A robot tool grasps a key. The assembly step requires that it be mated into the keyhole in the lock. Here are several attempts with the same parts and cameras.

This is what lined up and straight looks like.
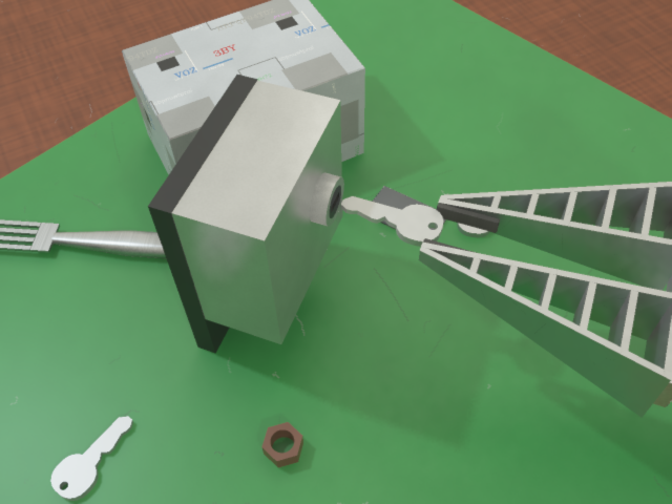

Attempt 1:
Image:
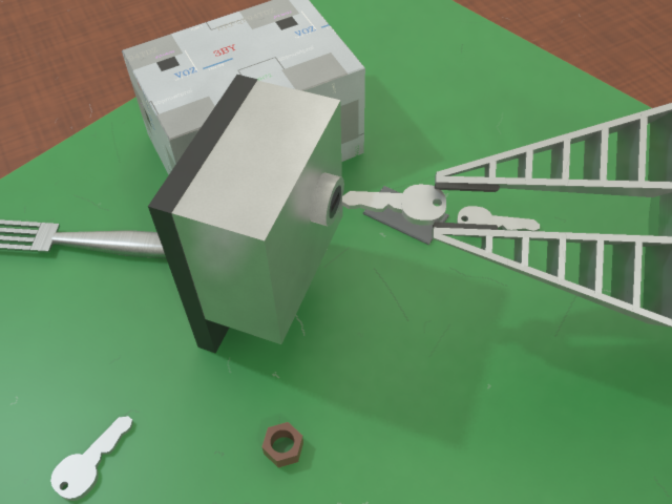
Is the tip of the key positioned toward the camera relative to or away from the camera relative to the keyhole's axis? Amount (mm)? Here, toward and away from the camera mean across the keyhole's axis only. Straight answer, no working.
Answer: toward, 1.6 mm
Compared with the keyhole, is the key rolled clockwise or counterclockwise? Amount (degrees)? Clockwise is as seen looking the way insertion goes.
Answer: counterclockwise, 2°
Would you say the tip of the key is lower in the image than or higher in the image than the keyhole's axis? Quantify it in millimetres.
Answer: higher, 1.2 mm
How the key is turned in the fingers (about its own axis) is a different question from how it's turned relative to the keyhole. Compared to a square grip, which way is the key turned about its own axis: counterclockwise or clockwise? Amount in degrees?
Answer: clockwise, 32°
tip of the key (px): (342, 200)

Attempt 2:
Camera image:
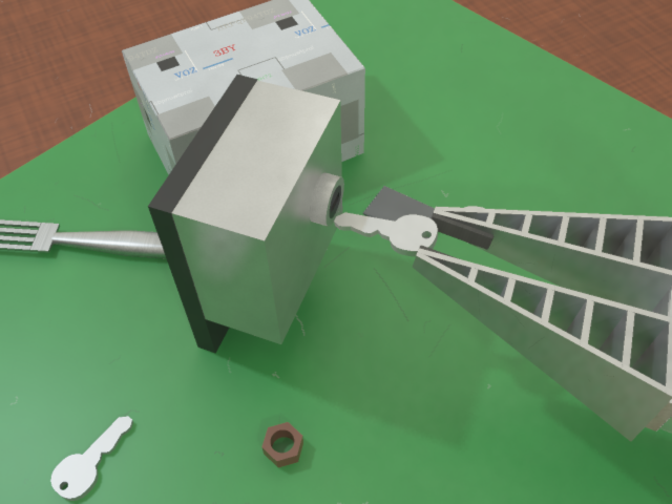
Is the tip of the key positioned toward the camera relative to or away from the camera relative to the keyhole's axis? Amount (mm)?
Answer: toward, 3.7 mm
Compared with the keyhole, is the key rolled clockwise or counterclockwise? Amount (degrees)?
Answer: 0°
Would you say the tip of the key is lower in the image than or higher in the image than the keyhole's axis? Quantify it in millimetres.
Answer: lower, 7.7 mm
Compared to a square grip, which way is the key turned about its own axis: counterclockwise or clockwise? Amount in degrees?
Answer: counterclockwise, 9°
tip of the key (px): (335, 221)

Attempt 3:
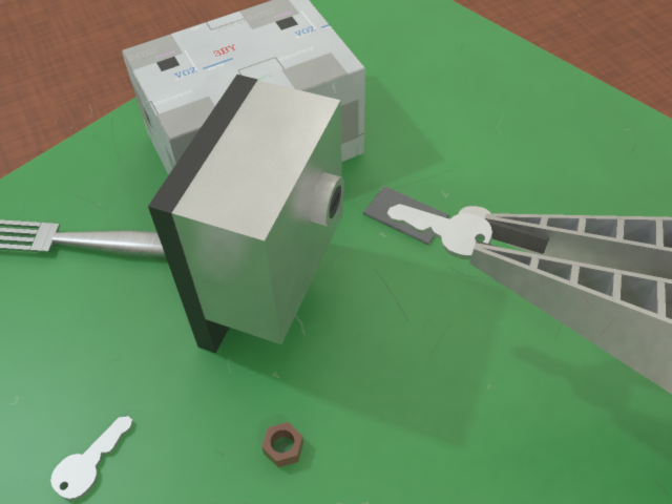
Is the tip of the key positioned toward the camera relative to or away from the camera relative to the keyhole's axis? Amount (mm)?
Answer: toward, 2.9 mm
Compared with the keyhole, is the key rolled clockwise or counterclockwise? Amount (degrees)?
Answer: counterclockwise, 9°
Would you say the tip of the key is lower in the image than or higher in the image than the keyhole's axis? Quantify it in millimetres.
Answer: higher, 1.9 mm
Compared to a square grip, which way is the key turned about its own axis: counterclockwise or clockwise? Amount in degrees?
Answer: counterclockwise, 29°
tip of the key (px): (389, 212)

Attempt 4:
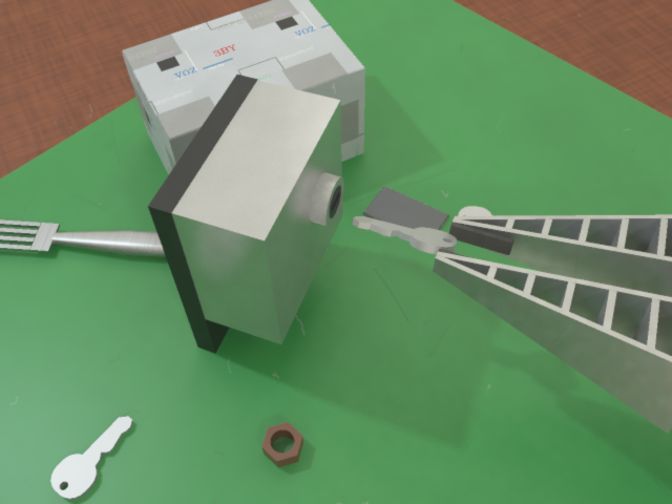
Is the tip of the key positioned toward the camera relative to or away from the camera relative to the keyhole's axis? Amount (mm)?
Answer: toward, 3.1 mm
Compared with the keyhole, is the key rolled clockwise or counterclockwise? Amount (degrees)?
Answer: clockwise, 32°
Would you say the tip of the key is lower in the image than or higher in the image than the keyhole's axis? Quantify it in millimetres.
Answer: lower, 5.4 mm
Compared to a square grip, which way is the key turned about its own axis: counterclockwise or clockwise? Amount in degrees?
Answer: clockwise, 18°
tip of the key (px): (353, 220)

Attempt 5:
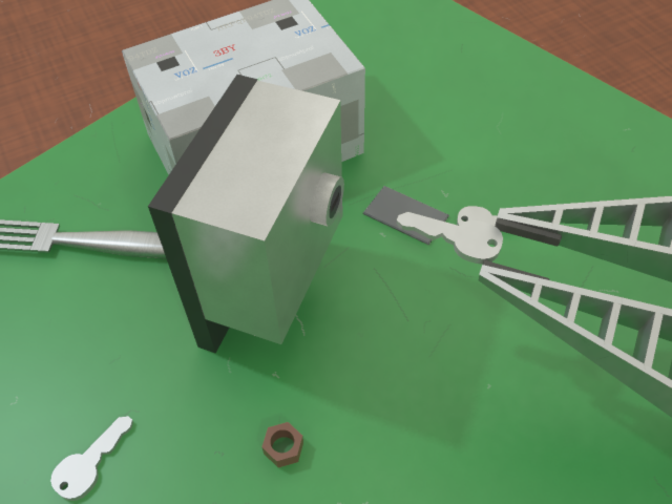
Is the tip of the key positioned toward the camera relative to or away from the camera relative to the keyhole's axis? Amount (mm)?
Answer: toward, 0.1 mm
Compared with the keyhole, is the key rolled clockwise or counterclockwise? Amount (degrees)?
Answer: 0°
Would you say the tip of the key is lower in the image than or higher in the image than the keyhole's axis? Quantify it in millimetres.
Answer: lower, 0.2 mm
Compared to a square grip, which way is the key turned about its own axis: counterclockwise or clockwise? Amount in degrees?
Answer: clockwise, 14°
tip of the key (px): (397, 219)

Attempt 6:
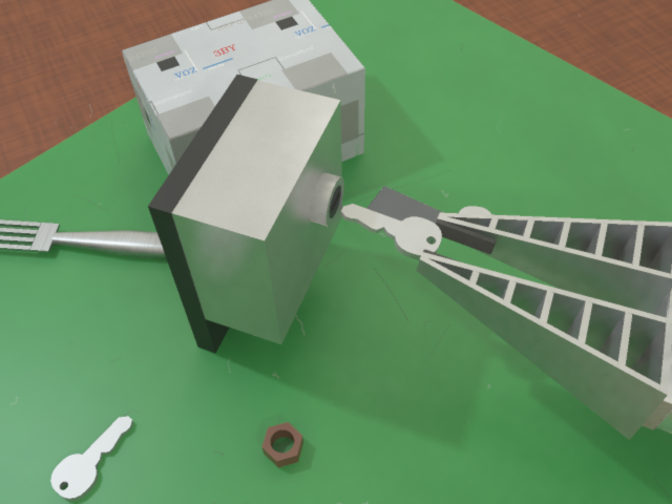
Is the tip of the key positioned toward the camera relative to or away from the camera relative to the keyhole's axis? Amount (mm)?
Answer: 0.0 mm
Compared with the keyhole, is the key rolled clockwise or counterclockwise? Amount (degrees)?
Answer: counterclockwise, 1°
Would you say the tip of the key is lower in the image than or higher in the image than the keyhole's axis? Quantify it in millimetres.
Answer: lower, 2.8 mm
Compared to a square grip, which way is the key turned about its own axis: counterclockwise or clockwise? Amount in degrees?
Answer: counterclockwise, 11°
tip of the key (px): (342, 210)

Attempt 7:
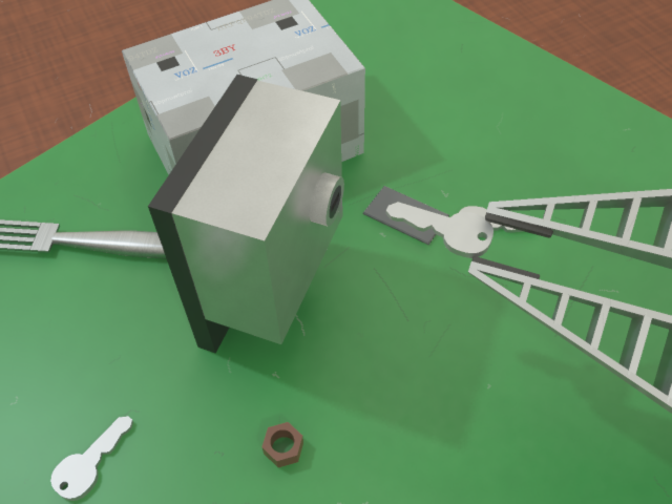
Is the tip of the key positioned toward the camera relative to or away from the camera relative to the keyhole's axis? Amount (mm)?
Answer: toward, 7.0 mm
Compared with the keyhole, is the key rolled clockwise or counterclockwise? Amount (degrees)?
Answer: counterclockwise, 5°
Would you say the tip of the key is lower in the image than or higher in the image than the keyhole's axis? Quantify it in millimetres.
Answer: higher, 2.5 mm
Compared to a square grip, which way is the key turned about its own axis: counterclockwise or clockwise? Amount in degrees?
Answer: clockwise, 25°
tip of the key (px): (387, 210)
